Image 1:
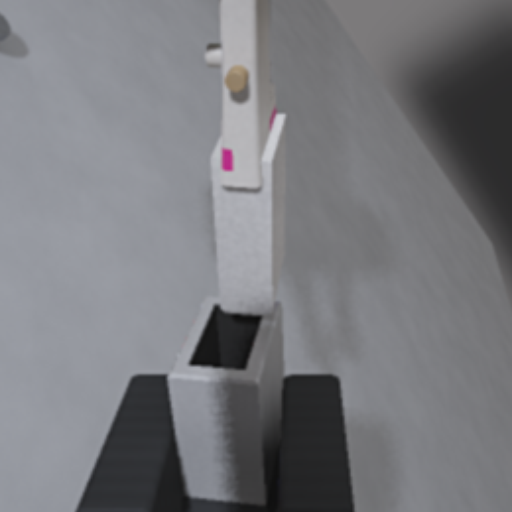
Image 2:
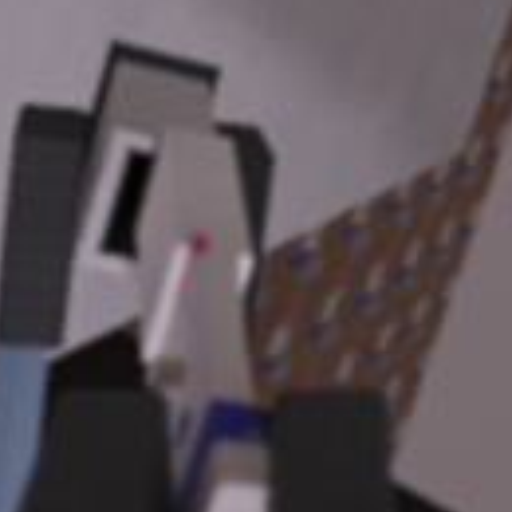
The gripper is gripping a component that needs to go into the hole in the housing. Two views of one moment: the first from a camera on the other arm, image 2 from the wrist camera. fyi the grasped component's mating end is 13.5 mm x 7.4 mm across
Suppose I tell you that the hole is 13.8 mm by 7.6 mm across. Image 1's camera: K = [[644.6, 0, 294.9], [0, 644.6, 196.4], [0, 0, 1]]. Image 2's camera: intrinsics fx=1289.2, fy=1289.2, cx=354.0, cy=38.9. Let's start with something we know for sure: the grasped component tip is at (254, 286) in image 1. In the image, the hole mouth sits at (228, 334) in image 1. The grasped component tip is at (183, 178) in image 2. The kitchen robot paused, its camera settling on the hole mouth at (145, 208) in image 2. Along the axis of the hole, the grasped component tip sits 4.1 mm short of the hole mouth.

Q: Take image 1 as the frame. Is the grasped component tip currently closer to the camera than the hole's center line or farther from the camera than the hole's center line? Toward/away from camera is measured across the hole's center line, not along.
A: Farther
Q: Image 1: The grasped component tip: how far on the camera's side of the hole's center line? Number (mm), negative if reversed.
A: -6
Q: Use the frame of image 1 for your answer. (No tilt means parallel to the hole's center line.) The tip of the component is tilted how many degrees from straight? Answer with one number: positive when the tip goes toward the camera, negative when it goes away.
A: -6°
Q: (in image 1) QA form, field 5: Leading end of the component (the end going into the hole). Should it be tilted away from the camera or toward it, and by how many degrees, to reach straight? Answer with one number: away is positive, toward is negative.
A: -6°
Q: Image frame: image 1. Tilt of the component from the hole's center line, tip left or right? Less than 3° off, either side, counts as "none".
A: none
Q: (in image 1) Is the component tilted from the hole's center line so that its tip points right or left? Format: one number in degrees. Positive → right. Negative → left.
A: -1
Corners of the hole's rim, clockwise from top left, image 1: (215, 304), (263, 308), (244, 369), (189, 364)
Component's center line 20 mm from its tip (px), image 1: (251, 171)
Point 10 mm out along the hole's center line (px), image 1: (224, 276)
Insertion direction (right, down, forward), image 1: [0.02, 0.89, 0.45]
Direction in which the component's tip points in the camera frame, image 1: [-0.01, 0.84, 0.54]
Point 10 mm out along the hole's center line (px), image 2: (146, 246)
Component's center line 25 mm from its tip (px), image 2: (197, 306)
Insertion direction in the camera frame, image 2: [-0.16, -0.30, 0.94]
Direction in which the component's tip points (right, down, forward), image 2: [-0.17, -0.40, 0.90]
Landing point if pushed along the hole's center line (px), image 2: (182, 164)
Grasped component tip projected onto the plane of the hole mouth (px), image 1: (255, 309)
